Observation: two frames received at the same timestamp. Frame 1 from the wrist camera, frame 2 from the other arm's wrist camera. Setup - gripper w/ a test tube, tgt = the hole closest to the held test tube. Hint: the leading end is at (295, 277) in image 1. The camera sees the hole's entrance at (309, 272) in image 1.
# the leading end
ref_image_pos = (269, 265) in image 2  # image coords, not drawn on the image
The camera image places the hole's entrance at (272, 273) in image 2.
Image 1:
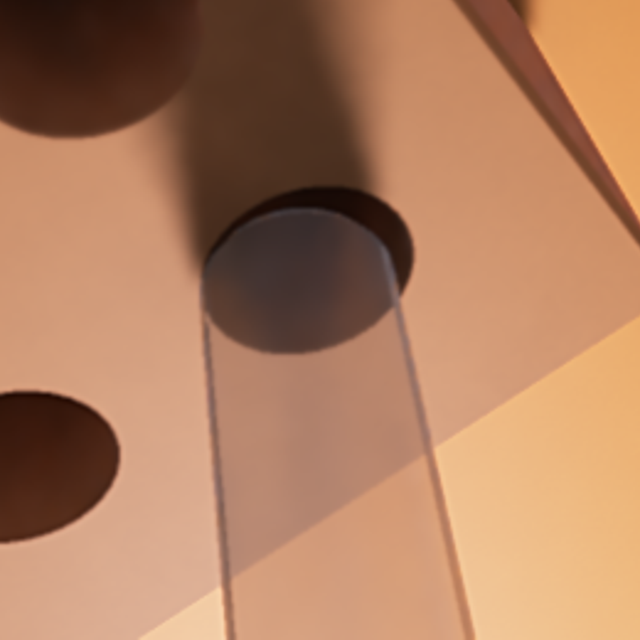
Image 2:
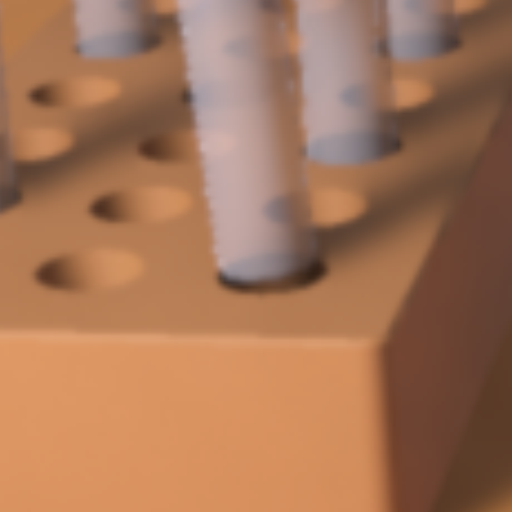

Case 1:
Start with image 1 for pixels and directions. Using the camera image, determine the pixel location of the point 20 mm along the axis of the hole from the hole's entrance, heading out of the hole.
(391, 529)

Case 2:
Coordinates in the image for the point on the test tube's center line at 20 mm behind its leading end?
(335, 544)

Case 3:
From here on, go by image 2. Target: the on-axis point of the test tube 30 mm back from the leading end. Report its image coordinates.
(231, 13)

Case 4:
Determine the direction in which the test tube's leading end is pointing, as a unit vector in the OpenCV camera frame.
[0.13, 0.96, 0.26]

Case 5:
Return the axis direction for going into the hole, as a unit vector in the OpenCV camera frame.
[0.06, 0.94, 0.33]

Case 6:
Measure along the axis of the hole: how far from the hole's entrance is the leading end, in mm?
1 mm

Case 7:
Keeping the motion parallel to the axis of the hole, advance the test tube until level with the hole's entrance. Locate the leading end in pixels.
(269, 271)

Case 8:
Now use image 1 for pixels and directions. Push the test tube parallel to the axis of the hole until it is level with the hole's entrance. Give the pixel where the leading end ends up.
(293, 270)

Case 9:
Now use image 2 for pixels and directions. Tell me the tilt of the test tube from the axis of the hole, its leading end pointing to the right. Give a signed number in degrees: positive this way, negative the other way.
3.9

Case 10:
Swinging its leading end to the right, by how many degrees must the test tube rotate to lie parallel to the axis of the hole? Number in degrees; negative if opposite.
-3.9

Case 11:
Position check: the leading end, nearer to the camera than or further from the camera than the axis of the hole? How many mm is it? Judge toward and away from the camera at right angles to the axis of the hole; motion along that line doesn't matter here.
further, 1 mm

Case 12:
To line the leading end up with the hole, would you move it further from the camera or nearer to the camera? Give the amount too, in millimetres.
nearer, 1 mm

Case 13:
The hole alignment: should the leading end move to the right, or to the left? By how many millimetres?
0 mm

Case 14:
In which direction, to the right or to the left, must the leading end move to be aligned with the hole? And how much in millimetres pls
0 mm

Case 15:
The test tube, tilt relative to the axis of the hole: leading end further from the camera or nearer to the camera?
nearer

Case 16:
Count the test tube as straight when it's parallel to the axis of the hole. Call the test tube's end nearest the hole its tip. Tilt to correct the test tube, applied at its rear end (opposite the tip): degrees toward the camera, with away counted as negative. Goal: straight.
4.4°

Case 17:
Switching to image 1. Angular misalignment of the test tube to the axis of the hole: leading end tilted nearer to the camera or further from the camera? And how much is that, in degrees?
further, 1.3 degrees
